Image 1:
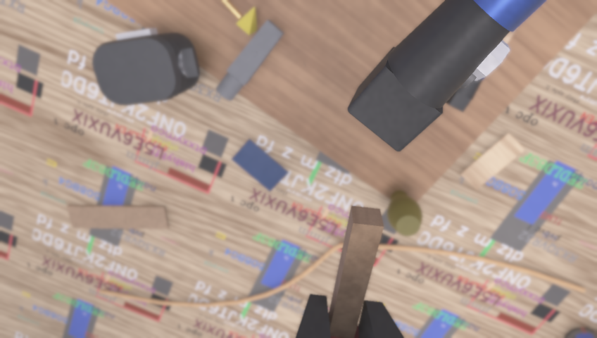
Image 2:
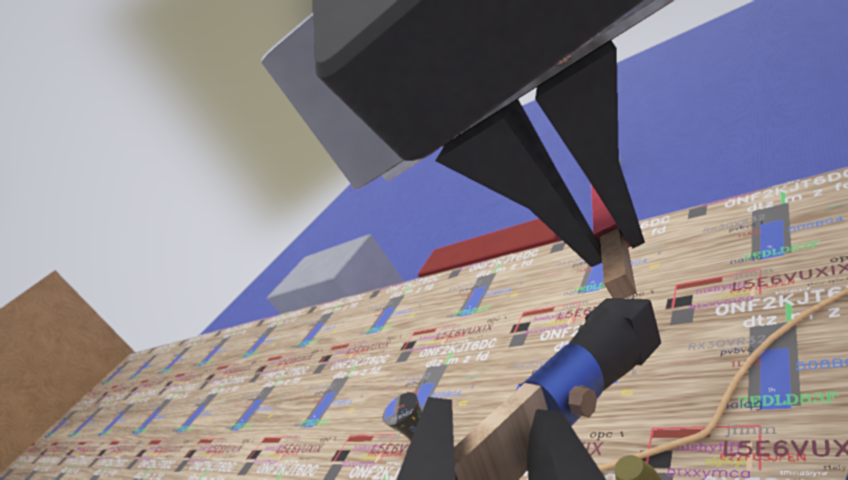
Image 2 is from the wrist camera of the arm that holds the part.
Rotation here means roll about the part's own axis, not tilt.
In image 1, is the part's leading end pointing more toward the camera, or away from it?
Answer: away

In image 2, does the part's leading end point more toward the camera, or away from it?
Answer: away

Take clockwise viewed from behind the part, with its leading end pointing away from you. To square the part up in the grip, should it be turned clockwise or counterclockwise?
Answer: clockwise

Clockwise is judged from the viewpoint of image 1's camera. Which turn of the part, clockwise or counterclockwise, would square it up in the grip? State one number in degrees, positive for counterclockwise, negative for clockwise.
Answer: -33
